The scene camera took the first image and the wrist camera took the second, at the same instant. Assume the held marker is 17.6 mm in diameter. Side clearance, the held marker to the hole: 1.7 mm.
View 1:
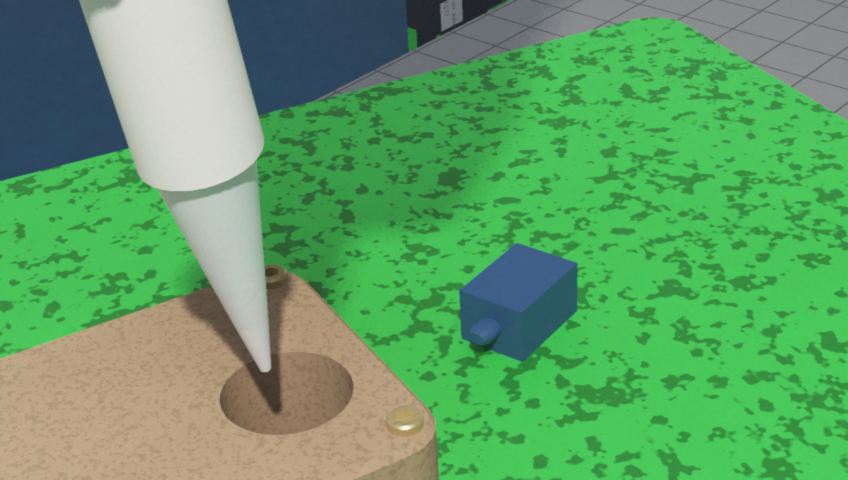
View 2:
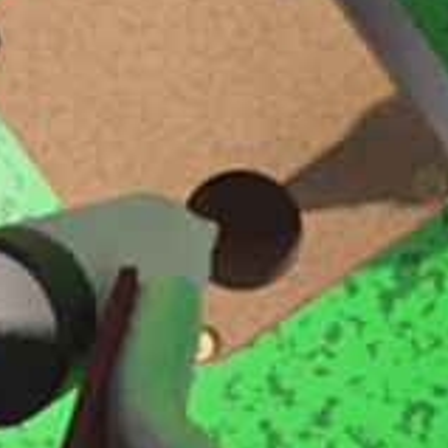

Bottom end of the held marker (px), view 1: (265, 368)
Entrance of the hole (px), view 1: (286, 391)
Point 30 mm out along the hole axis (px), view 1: (265, 228)
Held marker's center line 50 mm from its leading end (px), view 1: (181, 90)
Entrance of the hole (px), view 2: (241, 230)
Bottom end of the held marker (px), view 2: (213, 228)
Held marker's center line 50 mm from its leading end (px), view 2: (122, 269)
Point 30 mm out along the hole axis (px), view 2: (222, 271)
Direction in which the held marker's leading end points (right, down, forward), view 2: [0.10, -0.06, 0.99]
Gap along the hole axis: 7.4 mm
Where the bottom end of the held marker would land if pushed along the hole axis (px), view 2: (218, 220)
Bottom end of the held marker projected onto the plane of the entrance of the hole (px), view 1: (270, 406)

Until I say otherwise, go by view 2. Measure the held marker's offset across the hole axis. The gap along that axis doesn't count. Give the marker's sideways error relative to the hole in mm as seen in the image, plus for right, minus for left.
-3.8 mm

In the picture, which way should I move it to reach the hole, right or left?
right

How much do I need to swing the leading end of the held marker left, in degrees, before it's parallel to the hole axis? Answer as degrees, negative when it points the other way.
+6

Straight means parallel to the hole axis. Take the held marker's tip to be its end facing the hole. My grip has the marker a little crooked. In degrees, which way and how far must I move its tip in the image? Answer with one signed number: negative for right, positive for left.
6°

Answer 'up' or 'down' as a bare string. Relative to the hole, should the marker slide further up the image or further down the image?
down

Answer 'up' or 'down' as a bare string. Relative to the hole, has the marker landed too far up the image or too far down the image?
up

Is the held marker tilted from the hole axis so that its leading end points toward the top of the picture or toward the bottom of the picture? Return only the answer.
Down

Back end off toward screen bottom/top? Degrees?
Toward screen top, 5°
